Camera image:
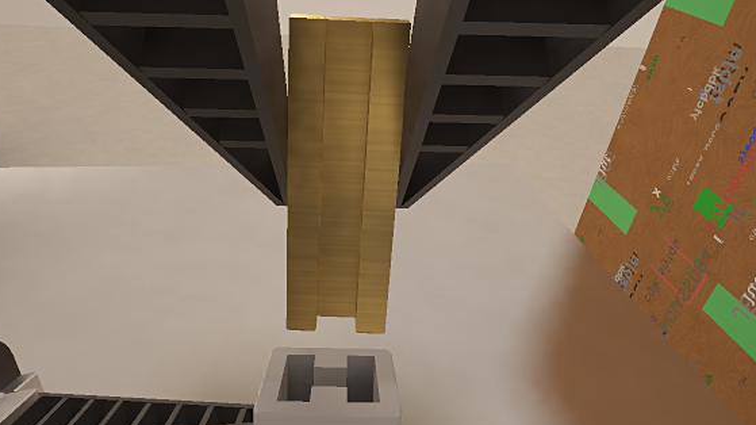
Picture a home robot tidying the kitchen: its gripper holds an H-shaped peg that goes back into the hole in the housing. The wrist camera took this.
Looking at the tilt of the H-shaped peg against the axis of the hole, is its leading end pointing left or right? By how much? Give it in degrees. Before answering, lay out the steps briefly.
Leading end at (336, 309)
30 mm back along its center line: (344, 145)
If it were straight, that would be at (339, 142)
The difference has a component of 4.5 px right
At about 6.05 px/mm, that's 4.5 / 6.05 = 0.7 mm
Its back end leans asin(0.7 / 30) = 1° that way, so its leading end points left
So: 1° left
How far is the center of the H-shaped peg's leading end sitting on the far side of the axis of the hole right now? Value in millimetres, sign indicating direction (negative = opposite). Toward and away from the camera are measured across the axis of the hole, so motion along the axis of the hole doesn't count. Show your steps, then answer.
Leading end at (336, 309), hole at (329, 376)
Gap along the axis ≈ 11.4 mm
Pushed straight in, it lands at (335, 366)
Its miss has a component of 10.3 px farther from the camera
Scale that way ≈ 2.63 px/mm
Offset = 10.3 / 2.63 = 3.9 mm
So: 3.9
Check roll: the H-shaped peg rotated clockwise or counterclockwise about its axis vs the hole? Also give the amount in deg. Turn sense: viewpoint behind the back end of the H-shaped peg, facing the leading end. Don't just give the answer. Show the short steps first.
Across its leading end, its midline runs from (293, 307) to (379, 310)
Matched to the hole, that would run from (293, 307) to (379, 310)
So it's rolled about 0°
So: 0°
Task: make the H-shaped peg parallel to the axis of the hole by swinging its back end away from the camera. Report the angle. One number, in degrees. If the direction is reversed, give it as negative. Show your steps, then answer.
If it were straight, the H-shaped peg would be seen about 69° from end-on
It's seen about 61° from end-on
Its back end leans 69 - 61 = 8° closer to the camera, so its leading end points farther from the camera
So: 8
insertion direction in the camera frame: [-0.02, 0.97, 0.23]
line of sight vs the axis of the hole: 62°
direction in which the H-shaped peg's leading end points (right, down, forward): [-0.05, 0.93, 0.36]
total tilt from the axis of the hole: 8°
